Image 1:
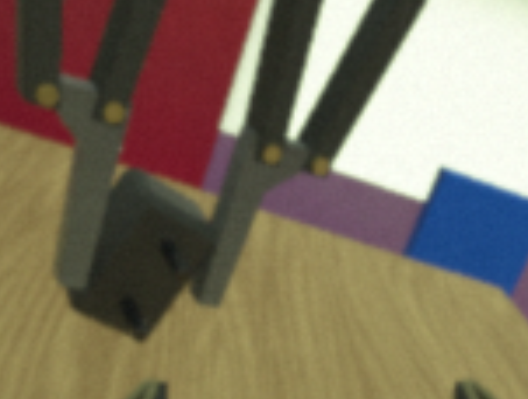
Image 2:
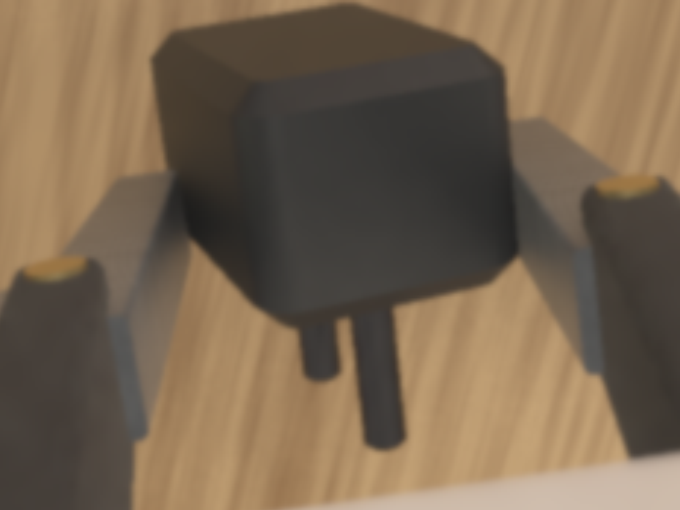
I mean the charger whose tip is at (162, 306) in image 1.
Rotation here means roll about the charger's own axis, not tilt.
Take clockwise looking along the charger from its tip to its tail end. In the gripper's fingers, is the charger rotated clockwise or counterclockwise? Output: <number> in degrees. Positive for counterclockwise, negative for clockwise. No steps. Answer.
-17
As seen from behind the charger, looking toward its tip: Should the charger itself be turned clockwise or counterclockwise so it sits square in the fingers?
clockwise
